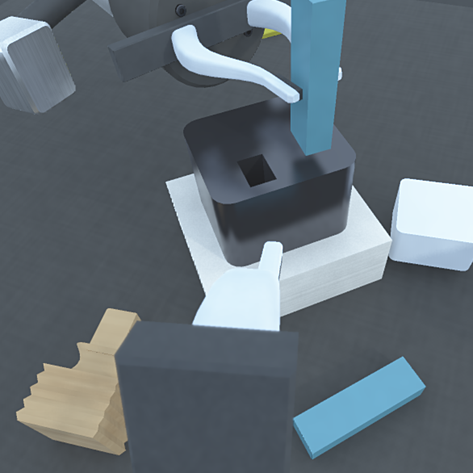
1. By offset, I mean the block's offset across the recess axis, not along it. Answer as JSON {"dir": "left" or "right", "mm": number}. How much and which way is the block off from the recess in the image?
{"dir": "right", "mm": 24.7}
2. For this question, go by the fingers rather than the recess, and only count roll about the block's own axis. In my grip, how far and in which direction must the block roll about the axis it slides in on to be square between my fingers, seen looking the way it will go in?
17° counterclockwise
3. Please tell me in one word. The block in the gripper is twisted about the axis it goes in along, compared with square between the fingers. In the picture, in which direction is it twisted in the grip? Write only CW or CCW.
CW
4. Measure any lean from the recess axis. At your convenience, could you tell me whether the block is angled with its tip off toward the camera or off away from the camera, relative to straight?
Away
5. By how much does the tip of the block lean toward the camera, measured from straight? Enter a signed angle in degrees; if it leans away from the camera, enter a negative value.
-2°
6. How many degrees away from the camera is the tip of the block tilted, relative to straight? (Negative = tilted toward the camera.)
2°
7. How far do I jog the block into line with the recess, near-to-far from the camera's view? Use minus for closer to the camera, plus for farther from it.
-8.8 mm
